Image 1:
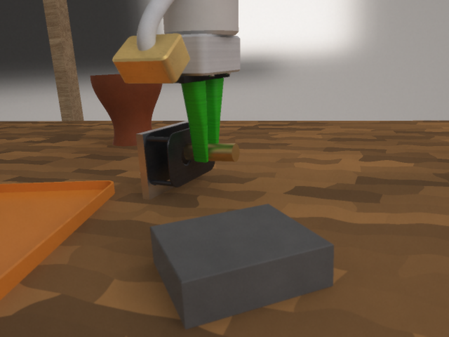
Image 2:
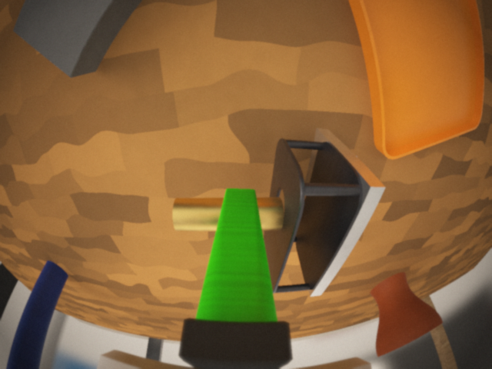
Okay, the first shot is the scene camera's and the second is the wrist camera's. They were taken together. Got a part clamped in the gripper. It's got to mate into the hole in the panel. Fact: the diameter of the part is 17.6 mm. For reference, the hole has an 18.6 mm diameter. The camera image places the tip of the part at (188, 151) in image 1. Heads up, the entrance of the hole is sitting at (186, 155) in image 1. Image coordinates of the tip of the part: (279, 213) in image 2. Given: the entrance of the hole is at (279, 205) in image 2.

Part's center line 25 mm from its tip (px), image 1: (209, 152)
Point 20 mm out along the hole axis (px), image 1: (203, 156)
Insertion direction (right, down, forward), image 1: [-0.89, -0.07, 0.45]
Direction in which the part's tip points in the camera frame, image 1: [-0.89, -0.04, 0.45]
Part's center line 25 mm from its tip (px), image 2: (232, 214)
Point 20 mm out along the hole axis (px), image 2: (242, 205)
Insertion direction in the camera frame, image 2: [1.00, 0.01, 0.05]
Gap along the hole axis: 0.4 mm
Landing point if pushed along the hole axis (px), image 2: (280, 213)
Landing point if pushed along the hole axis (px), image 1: (187, 151)
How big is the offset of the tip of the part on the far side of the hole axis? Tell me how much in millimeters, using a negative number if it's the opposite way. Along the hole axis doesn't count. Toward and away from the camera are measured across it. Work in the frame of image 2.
-0.9
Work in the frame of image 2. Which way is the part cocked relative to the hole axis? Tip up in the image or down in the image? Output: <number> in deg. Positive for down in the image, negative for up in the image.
-1.2
